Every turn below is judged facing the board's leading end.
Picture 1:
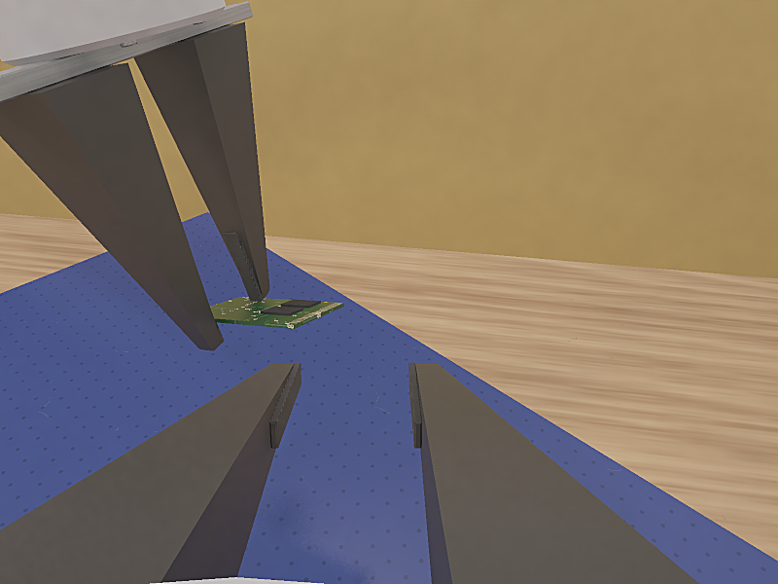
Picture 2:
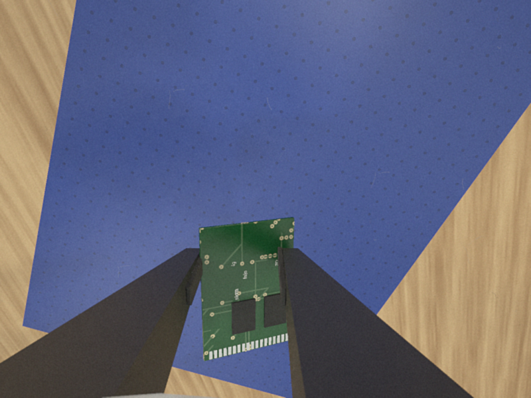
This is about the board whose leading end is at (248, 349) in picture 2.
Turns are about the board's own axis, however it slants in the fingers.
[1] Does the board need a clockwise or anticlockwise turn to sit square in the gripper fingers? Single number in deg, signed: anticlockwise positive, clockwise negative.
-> 22
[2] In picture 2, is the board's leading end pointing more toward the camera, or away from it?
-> Away
